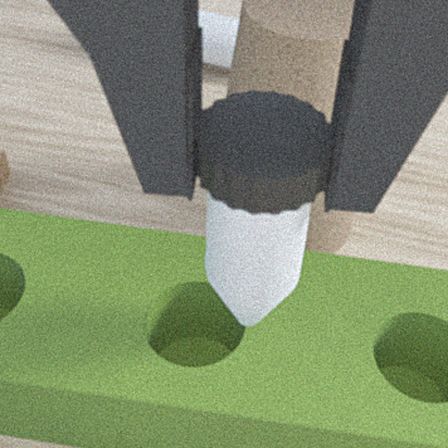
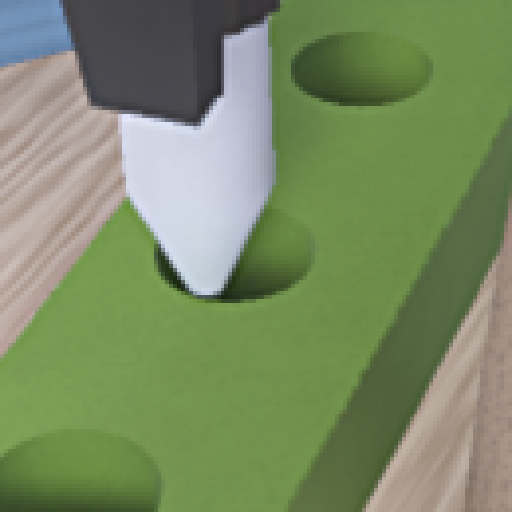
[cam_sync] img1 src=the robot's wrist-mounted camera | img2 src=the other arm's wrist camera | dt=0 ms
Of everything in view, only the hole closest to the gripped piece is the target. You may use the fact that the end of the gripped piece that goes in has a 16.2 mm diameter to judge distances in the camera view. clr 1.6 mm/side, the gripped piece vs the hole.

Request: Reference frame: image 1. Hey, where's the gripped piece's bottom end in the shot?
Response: (248, 317)
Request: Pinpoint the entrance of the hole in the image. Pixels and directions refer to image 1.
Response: (195, 321)
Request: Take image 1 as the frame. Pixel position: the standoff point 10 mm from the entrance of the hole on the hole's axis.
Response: (195, 289)
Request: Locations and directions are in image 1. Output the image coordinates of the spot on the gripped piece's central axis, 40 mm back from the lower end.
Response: (262, 156)
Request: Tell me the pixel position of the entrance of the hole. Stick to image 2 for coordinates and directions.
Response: (235, 251)
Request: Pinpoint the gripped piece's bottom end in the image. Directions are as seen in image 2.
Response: (206, 284)
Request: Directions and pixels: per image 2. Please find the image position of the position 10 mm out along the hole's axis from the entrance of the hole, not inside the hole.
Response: (231, 182)
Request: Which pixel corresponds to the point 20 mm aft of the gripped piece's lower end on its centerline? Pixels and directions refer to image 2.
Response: (197, 138)
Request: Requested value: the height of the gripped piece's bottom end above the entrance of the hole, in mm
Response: 2.7 mm
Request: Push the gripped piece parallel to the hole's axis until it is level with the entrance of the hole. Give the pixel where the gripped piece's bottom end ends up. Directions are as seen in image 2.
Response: (208, 302)
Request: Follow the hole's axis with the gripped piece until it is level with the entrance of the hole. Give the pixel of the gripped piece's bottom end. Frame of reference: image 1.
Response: (247, 325)
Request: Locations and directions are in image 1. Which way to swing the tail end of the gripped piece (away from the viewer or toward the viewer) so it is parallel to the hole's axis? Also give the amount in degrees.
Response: 0 deg
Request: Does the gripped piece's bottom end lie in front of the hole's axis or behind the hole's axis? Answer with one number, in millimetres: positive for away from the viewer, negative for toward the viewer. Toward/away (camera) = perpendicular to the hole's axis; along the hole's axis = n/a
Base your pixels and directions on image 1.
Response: -0.4
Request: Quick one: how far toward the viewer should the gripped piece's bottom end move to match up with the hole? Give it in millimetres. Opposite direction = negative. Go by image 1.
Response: -0.4
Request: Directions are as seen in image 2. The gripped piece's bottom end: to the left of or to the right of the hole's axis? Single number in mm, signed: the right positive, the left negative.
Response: -3.5
